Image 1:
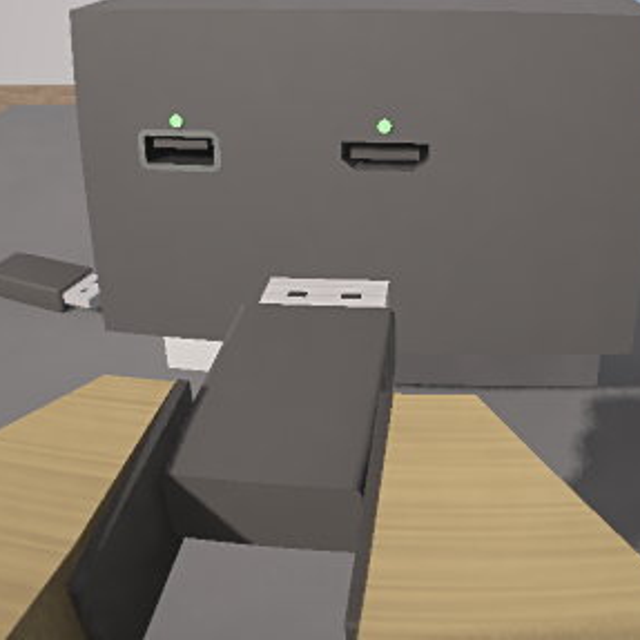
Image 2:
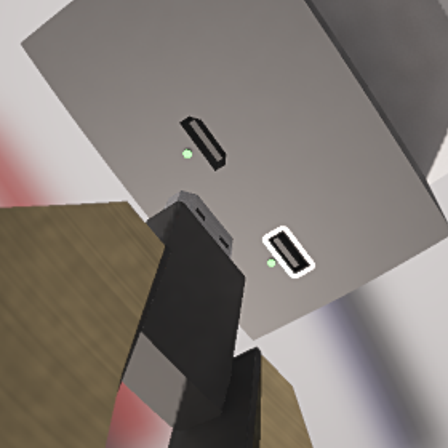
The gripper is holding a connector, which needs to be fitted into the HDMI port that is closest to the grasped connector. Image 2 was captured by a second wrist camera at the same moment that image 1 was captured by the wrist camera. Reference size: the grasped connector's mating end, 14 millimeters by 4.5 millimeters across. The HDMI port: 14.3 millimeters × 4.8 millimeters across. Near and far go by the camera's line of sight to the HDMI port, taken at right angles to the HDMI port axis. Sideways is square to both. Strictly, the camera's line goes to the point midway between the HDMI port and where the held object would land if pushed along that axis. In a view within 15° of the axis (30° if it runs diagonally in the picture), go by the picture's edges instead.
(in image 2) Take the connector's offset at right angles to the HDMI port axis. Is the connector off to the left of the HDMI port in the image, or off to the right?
It's off to the right.

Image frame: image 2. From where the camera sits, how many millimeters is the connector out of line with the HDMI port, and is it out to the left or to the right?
5.4 mm, to the right

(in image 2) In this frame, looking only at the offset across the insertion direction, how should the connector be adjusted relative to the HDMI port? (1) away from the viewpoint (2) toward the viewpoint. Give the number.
1

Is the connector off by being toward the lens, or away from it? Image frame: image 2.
Toward the lens, 2.2 mm.
